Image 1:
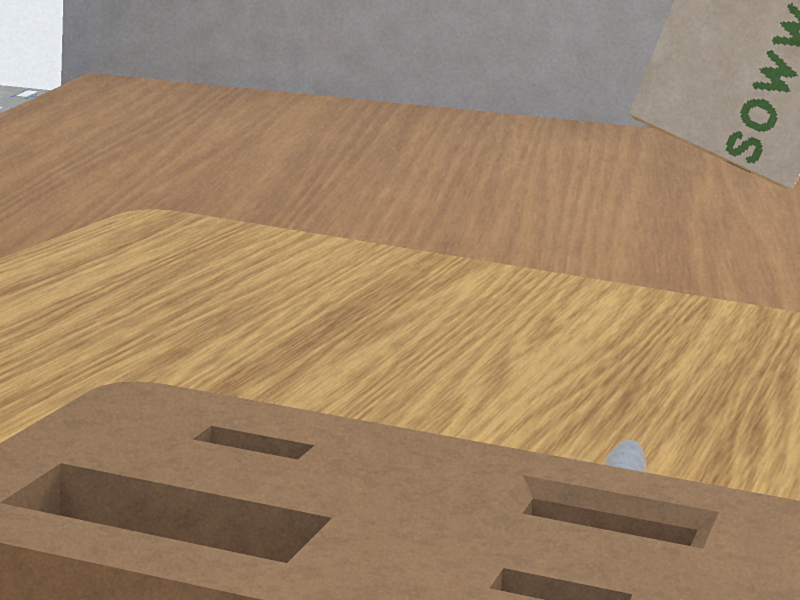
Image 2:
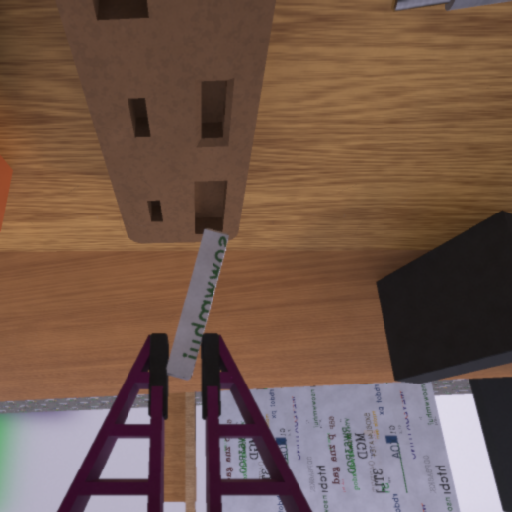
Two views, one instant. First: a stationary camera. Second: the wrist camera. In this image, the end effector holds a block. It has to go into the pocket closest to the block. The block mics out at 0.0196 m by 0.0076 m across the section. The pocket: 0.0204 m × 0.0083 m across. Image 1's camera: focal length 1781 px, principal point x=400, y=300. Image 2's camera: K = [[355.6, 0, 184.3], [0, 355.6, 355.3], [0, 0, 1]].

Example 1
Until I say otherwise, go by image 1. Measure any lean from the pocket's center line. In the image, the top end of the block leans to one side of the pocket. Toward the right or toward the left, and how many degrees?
Toward the right, 14.4°
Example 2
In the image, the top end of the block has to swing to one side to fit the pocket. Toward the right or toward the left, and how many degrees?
Toward the left, 14.4°
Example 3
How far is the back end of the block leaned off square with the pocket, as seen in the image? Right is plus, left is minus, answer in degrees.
14.4°
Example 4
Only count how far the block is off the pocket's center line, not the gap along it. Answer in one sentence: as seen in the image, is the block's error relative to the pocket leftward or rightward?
Its error is rightward.
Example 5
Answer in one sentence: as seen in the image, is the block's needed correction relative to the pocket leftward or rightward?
Its needed correction is leftward.
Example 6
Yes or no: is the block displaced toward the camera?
Yes
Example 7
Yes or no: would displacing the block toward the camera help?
No
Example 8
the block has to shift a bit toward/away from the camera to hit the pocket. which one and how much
away, 1 mm
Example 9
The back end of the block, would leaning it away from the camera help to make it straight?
Yes
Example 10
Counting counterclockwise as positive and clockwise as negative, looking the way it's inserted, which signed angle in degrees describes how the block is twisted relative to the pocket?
-2.3°
